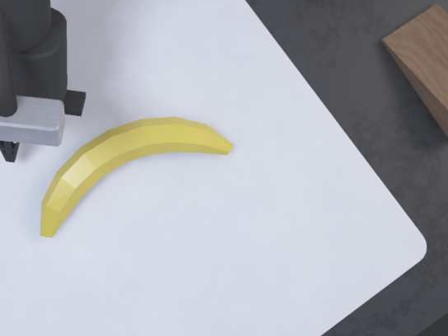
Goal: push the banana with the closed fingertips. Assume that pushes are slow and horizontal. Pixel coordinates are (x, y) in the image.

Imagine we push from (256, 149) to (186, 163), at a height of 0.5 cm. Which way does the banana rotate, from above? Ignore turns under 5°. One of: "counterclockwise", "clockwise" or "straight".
straight
